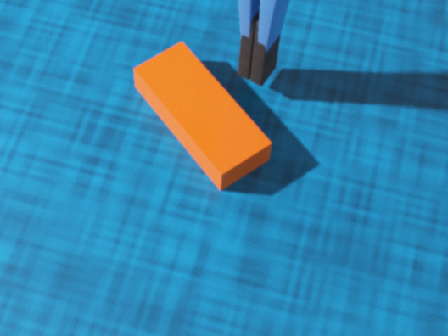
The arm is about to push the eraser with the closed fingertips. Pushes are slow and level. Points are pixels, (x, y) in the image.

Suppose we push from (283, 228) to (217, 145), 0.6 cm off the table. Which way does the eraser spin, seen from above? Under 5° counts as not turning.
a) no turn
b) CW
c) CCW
a
